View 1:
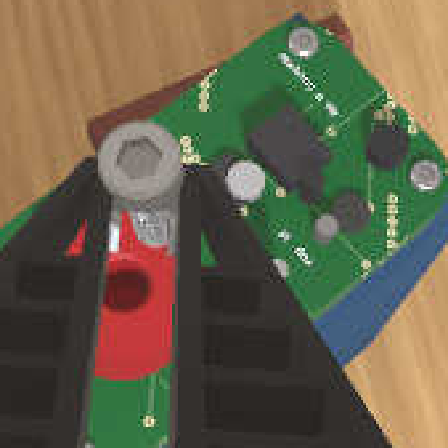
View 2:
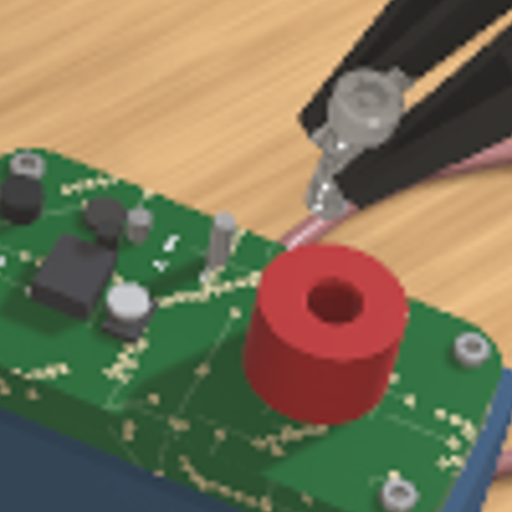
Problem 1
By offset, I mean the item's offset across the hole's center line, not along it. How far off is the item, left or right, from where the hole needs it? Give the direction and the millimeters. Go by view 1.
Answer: 4 mm right

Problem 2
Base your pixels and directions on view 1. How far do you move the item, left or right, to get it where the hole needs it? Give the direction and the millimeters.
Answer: 4 mm left

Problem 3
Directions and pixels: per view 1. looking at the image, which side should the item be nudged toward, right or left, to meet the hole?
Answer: left

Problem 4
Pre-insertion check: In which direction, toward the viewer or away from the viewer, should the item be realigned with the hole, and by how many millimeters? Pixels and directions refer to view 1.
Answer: Toward the viewer, 3 mm

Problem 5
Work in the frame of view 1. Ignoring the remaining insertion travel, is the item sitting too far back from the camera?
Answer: Yes.

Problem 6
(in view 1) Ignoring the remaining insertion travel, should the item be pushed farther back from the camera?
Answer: No.

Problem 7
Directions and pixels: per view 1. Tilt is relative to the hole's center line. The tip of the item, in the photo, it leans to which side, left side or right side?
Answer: right

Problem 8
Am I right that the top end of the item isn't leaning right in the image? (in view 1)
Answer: Yes

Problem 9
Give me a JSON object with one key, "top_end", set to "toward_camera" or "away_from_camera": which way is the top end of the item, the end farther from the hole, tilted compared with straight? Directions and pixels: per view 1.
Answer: {"top_end": "toward_camera"}

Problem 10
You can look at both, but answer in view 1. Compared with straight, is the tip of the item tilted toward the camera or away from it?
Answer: The tip is tilted 2° away from the camera.

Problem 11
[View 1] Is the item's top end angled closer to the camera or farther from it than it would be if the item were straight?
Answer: It's angled closer to the camera.
